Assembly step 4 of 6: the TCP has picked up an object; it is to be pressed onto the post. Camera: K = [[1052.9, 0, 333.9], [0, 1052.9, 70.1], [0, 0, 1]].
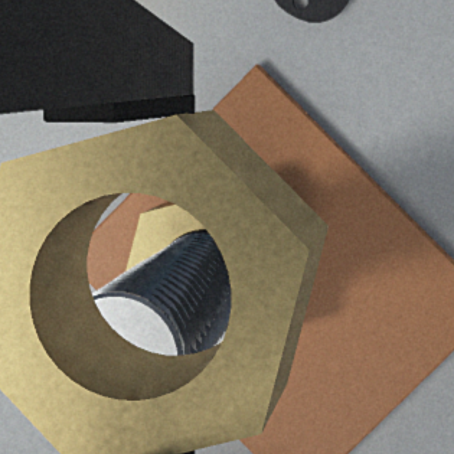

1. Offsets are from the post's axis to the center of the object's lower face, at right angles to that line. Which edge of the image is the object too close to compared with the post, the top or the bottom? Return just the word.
top
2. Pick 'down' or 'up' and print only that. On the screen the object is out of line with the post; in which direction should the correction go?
down
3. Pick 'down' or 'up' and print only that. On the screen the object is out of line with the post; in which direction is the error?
up
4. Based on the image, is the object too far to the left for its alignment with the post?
No
